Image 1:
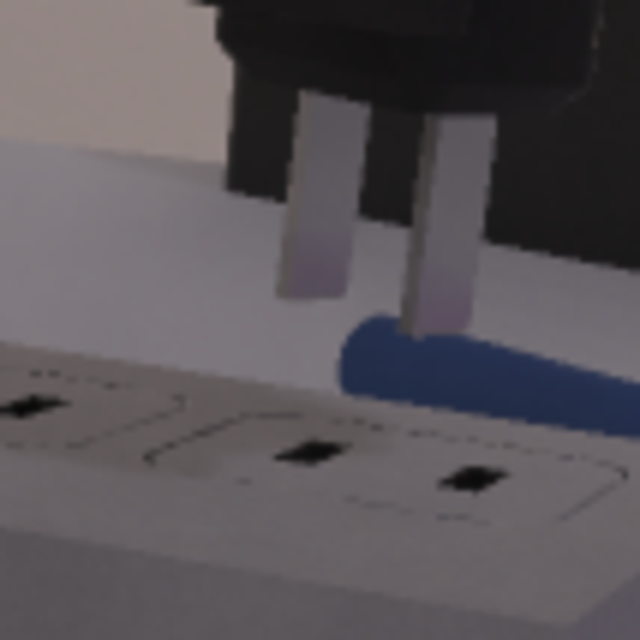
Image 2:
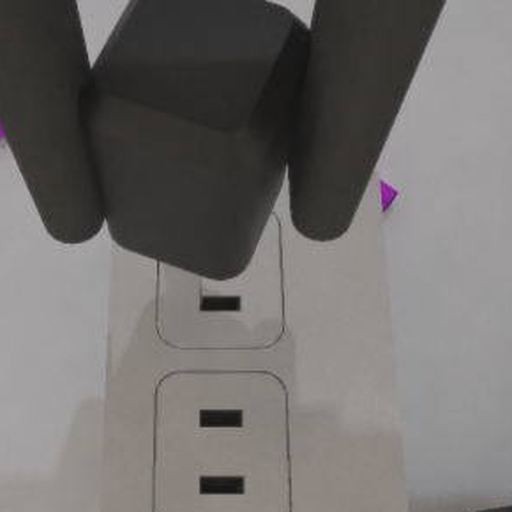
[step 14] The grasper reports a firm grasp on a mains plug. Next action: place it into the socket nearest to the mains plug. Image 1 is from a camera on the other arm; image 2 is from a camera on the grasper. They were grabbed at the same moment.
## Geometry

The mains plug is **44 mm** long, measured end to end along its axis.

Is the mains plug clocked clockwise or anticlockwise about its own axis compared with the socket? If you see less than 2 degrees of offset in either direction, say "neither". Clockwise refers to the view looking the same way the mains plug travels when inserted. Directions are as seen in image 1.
Clockwise
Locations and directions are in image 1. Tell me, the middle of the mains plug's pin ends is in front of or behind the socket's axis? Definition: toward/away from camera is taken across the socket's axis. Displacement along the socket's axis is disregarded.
Behind
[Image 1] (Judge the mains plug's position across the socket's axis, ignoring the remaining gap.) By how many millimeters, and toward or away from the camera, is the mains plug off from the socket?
6 mm away from the camera.
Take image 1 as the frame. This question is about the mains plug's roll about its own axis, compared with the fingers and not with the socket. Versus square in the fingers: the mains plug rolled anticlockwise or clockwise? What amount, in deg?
22 degrees clockwise
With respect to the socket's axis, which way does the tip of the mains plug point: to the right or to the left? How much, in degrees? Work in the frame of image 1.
2 degrees left
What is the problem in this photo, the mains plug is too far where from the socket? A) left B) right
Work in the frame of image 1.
A
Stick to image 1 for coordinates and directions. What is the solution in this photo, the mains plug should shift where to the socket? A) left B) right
B
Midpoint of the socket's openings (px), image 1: x=392, y=465
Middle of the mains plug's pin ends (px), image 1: x=371, y=316
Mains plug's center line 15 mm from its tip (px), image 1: x=396, y=119
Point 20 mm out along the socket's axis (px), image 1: x=416, y=196
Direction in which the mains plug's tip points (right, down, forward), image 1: [-0.13, 0.98, 0.13]
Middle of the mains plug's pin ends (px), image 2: x=197, y=269
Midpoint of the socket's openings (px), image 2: x=219, y=274
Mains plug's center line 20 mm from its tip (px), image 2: x=197, y=197
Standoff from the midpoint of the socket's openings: 10 mm
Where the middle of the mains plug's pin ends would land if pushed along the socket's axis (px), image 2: x=197, y=294
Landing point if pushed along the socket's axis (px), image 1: x=359, y=446
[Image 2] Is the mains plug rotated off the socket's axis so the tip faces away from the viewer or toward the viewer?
Toward
